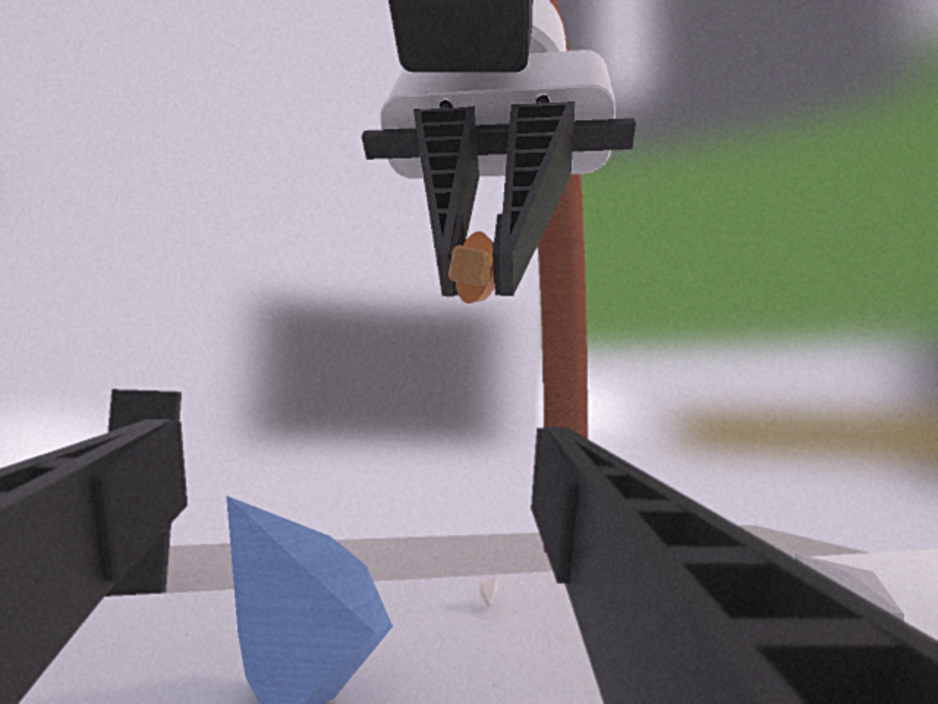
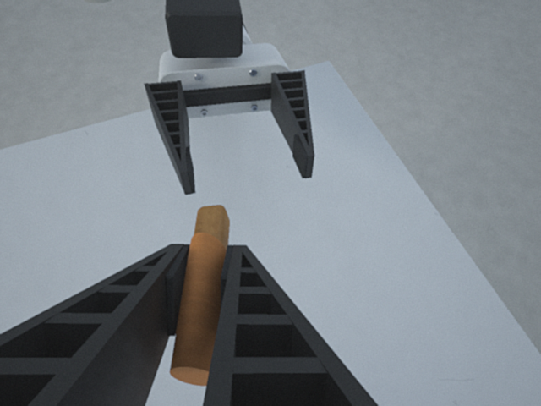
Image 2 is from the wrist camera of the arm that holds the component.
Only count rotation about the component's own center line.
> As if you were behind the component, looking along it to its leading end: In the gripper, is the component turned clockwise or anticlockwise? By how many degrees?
anticlockwise, 11°

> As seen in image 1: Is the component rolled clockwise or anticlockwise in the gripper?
clockwise

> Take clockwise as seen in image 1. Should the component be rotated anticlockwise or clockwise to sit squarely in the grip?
anticlockwise
